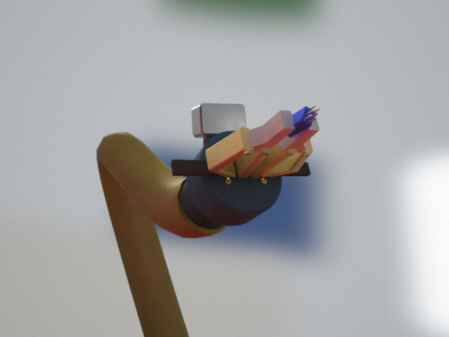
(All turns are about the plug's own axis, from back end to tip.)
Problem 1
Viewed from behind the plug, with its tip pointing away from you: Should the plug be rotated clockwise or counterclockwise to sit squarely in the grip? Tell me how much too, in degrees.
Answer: Clockwise, 26.9°
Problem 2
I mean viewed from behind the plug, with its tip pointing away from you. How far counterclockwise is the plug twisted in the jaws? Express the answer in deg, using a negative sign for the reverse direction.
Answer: 26.9
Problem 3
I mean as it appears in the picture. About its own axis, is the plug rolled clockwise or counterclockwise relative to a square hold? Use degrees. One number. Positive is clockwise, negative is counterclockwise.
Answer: 26.9
